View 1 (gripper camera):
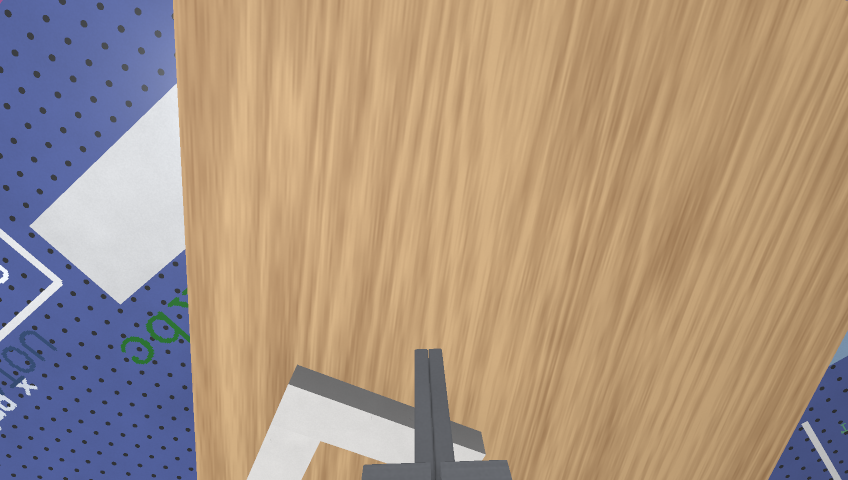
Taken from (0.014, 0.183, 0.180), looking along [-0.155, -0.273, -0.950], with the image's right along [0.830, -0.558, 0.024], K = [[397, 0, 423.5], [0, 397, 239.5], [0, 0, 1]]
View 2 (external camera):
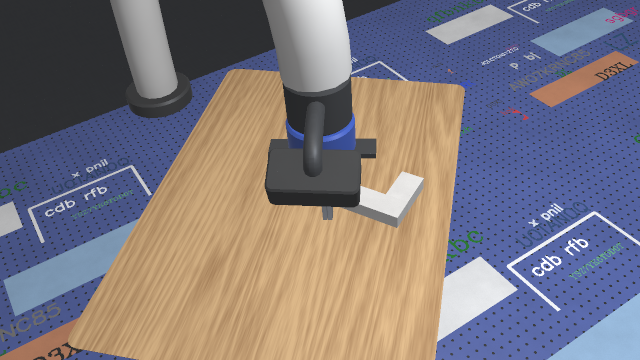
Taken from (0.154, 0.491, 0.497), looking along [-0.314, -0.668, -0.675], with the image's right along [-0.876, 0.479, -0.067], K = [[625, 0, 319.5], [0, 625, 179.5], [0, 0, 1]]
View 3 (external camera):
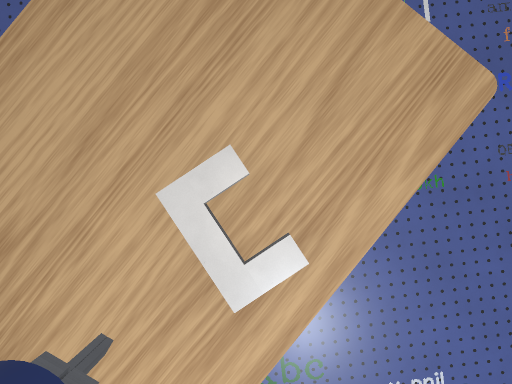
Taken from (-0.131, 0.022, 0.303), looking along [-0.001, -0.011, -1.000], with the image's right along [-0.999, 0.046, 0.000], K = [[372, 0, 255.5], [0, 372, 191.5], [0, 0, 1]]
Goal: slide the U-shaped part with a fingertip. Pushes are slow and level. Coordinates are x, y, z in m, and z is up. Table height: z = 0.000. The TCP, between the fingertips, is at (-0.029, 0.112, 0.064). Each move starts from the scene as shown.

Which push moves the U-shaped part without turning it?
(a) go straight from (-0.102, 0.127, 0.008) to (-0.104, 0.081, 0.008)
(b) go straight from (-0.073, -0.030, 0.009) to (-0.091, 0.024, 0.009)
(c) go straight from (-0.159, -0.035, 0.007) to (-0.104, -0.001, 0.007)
(b)
